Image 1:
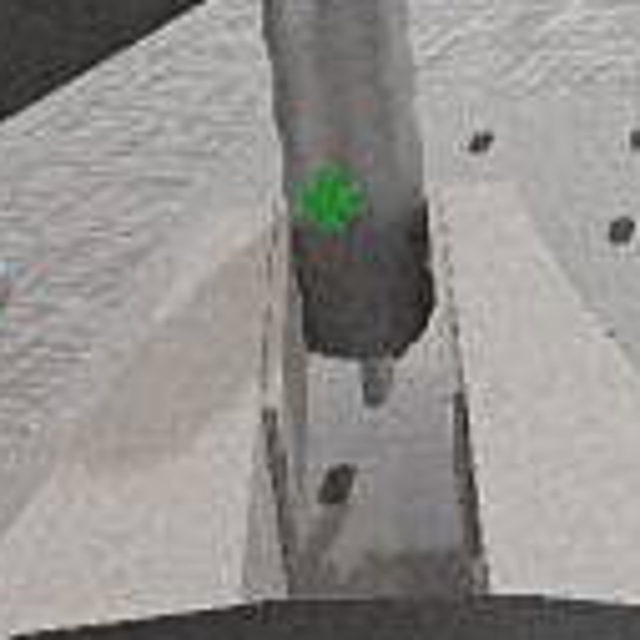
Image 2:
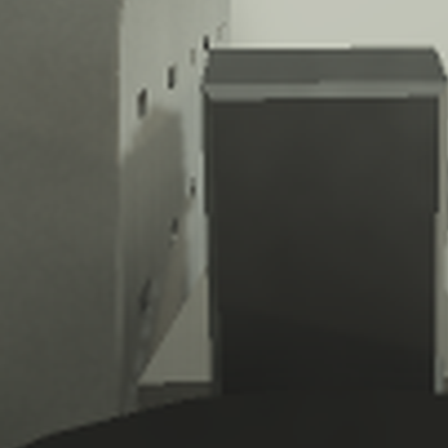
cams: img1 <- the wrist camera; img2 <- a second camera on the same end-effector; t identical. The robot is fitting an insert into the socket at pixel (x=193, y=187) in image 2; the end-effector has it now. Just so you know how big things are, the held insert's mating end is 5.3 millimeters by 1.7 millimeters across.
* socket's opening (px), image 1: (336, 484)
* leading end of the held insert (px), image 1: (380, 391)
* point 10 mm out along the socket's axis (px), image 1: (321, 372)
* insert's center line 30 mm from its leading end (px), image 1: (338, 29)
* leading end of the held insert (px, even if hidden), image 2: (235, 197)
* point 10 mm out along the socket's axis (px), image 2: (269, 186)
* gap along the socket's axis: 5.1 mm
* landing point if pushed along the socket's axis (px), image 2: (198, 198)
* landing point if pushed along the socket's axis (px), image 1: (386, 446)

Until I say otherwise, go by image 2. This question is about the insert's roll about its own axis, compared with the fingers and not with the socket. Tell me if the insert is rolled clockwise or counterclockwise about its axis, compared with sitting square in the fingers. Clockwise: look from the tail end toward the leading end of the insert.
clockwise

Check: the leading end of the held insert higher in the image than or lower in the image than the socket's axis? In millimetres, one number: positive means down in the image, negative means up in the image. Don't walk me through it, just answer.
1.4

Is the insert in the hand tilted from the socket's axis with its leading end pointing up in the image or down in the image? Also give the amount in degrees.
0.0°

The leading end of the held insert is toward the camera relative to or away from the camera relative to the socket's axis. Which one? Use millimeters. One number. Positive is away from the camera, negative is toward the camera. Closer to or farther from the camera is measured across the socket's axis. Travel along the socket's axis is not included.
6.3

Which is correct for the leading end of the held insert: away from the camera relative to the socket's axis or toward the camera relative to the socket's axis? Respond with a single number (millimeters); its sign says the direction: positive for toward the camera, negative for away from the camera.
-6.3

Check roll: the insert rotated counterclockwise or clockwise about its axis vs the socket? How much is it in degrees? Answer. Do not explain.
clockwise, 1.9°

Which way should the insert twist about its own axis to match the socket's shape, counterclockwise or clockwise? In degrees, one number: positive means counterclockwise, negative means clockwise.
1.9
